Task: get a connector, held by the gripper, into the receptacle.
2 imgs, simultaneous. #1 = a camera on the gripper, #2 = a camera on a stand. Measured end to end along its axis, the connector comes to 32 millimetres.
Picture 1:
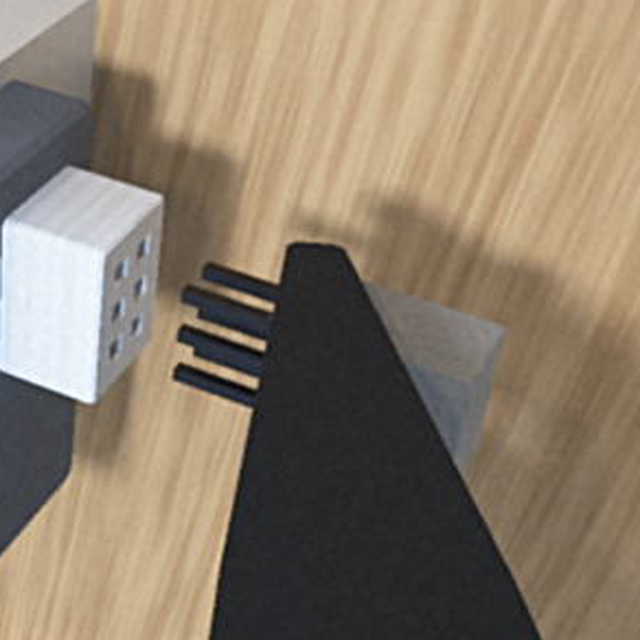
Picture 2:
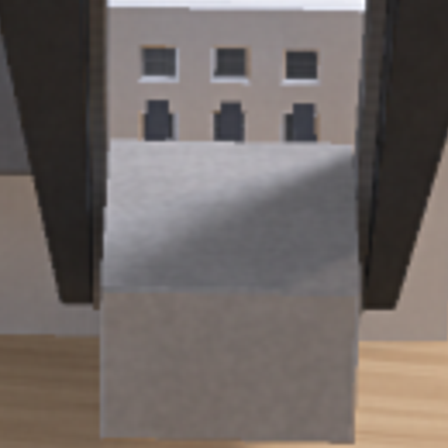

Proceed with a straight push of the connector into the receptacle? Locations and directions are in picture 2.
Yes. It's lined up and straight, so guide it straight in.
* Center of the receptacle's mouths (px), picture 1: (129, 300)
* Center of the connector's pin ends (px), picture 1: (190, 320)
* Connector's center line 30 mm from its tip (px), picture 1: (458, 414)
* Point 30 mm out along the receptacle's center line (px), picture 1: (390, 390)
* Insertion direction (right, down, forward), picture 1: [-0.90, -0.31, 0.31]
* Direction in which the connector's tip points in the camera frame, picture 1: [-0.90, -0.31, 0.31]
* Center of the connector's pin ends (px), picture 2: (230, 143)
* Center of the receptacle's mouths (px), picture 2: (229, 97)
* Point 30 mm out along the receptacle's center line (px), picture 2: (230, 297)
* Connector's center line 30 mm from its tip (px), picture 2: (228, 354)
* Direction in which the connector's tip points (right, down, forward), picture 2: [0.04, -0.48, 0.88]
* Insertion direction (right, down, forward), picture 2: [0.03, -0.48, 0.88]
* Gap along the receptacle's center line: 7.2 mm
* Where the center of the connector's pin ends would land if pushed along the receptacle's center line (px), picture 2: (229, 99)
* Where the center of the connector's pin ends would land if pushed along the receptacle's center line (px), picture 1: (129, 299)
